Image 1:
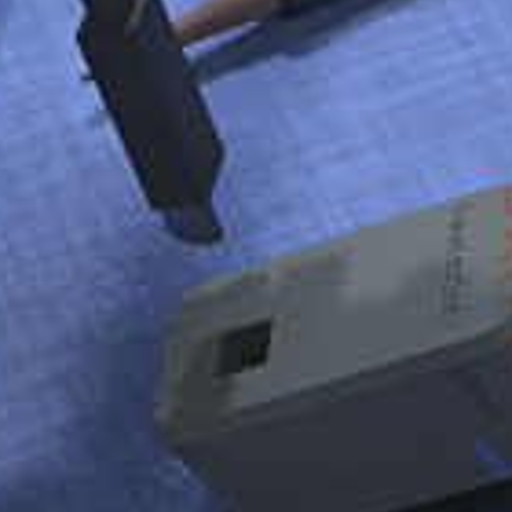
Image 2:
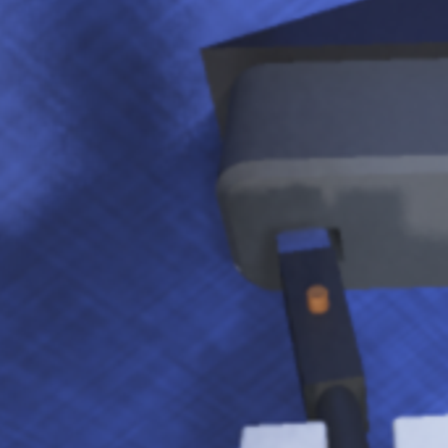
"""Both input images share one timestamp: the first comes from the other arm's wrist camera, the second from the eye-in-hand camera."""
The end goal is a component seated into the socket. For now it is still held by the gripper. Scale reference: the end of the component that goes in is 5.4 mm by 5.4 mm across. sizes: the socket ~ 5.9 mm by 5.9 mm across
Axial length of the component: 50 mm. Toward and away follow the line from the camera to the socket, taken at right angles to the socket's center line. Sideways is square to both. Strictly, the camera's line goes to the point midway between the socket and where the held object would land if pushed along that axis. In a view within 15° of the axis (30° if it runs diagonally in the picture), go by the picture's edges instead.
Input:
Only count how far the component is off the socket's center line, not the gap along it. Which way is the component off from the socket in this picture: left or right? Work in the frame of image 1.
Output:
right

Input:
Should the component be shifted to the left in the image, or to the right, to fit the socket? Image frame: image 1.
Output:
It should be shifted to the left.

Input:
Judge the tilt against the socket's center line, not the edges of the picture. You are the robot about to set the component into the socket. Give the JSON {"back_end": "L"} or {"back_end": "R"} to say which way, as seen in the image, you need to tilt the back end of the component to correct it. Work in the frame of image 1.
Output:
{"back_end": "L"}

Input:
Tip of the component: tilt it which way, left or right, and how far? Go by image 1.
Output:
14.1° to the right

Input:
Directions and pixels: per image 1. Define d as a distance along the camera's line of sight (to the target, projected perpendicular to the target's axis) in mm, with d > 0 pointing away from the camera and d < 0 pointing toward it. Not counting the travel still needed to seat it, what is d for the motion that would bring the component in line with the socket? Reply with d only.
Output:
-7.3
